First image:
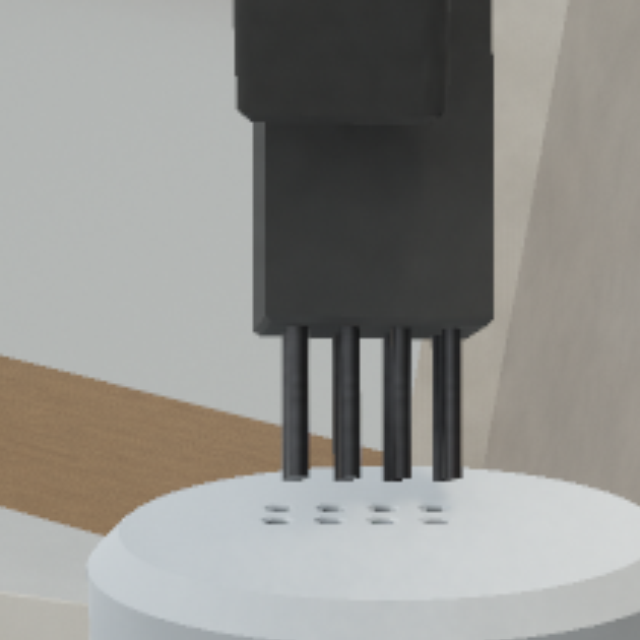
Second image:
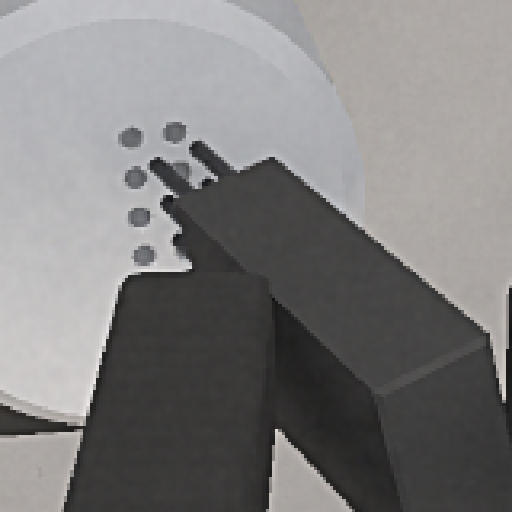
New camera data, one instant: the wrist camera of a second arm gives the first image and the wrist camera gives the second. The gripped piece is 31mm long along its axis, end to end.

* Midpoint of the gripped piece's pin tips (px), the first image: x=372, y=479
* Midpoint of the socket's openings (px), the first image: x=357, y=513
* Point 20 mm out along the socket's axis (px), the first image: x=355, y=94
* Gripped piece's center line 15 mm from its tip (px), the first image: x=370, y=178
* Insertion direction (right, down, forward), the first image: [0.00, 0.97, 0.26]
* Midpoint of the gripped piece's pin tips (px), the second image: x=193, y=212
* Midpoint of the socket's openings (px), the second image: x=160, y=196
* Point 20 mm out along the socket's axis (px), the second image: x=199, y=365
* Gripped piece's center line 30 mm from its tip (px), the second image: x=445, y=451
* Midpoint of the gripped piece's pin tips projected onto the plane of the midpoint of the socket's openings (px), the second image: x=190, y=203
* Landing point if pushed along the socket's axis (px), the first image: x=372, y=505
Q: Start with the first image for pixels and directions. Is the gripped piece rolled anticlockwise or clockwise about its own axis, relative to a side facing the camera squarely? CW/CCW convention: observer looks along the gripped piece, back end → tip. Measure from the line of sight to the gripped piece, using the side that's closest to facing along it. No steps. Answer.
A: Anticlockwise
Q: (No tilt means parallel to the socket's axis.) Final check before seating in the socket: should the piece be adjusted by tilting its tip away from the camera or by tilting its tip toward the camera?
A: It should be adjusted by tilting its tip 16° away from the camera.
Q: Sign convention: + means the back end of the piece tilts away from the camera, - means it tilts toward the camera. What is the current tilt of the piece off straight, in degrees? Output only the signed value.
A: +16
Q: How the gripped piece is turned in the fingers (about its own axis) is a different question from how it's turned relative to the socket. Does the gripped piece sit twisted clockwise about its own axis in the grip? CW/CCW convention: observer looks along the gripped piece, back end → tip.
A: No
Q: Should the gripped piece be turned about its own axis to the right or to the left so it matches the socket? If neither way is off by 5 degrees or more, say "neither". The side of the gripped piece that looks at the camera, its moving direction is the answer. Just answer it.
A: Left
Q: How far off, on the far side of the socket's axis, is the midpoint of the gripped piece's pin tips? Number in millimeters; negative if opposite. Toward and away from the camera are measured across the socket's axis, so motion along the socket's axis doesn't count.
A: 1.7
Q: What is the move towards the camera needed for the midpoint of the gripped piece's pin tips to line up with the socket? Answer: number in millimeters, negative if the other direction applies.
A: 1.7
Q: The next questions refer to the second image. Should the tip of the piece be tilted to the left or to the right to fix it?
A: The tip should be tilted to the right.
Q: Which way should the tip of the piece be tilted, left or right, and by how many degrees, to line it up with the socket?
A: Right, 16 degrees
